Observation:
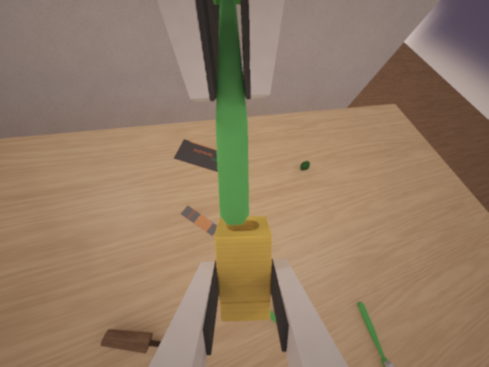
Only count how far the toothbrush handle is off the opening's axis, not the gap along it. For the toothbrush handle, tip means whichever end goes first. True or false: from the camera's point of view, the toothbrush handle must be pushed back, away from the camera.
True
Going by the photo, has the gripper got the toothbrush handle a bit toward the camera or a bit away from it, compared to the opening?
A bit toward the camera, 3.8 mm.
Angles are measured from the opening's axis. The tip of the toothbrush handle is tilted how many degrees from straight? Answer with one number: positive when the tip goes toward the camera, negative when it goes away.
+6.1°
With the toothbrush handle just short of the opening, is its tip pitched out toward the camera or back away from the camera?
Out toward the camera
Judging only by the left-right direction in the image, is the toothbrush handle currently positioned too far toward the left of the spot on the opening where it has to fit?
Yes
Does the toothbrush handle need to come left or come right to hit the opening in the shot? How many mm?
Right, 3.8 mm
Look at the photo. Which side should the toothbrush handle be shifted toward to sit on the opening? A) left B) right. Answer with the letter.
B
